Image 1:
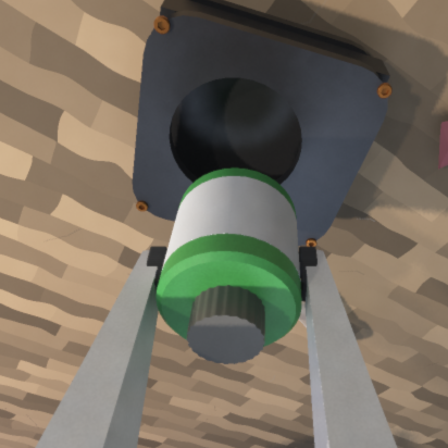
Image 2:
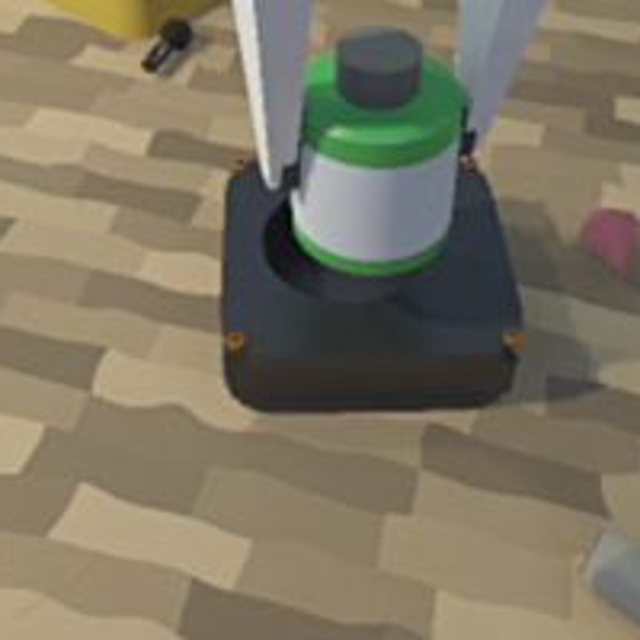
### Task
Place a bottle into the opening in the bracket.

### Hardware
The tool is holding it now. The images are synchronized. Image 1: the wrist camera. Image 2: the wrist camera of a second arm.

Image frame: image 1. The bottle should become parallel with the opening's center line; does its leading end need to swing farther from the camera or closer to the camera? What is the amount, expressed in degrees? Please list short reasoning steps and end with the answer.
Leading end at x=237, y=217
50 mm back along its center line: x=228, y=309
If it were straight, that would be at x=231, y=313
The difference has a component of 4.0 px closer to the camera
At about 1.98 px/mm, that's 4.0 / 1.98 = 2.0 mm
Its back end leans asin(2.0 / 50) = 2° that way, so its leading end points farther from the camera
Answer: Closer, 2°

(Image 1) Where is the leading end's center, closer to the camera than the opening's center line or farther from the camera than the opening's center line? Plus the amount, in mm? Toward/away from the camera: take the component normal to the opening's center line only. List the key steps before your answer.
Image 1: leading end at x=237, y=217, opening at x=235, y=144
Image 2: leading end at x=371, y=224, opening at x=343, y=239
Let g be the gap along the axis, d the offset away from image 1's camera, and s the offset to the right in image 1
s ≈ 3.2 mm
In image 1 it looks 28.0 mm out along the axis: 0.49 g + 0.87 d - 0.01 s = 28.0
In image 2 it looks 5.2 mm out along the axis: 0.7 g - 0.69 d + 0.19 s = 5.2
Solving: g = 24.6 mm, d = 18.3 mm
Answer: Farther, 18.3 mm

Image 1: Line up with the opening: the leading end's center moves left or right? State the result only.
Left

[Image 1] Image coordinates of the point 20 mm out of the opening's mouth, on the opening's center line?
x=233, y=171

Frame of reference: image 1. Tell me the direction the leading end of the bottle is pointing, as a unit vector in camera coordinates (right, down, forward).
[0.02, -0.68, 0.74]

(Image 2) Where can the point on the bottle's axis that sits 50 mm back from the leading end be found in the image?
x=377, y=88

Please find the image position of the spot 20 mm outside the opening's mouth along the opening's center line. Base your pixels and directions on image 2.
x=346, y=195

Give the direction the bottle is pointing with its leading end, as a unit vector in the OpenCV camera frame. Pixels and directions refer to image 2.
[0.00, 0.80, 0.60]

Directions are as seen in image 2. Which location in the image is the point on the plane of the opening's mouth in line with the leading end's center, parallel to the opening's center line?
x=366, y=279

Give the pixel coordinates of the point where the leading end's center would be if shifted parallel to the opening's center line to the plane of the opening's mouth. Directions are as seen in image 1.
x=240, y=182

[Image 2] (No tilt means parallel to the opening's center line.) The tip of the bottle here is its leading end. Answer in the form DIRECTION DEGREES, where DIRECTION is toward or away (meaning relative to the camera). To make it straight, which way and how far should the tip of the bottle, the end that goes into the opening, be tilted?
away 2

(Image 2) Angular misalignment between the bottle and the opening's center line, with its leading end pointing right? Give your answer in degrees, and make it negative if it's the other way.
+2

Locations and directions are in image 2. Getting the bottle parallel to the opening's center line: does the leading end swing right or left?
Left

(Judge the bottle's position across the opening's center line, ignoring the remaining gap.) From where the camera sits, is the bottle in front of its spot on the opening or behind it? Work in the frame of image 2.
in front

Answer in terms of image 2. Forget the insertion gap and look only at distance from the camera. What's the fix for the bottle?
Move it away from the camera.
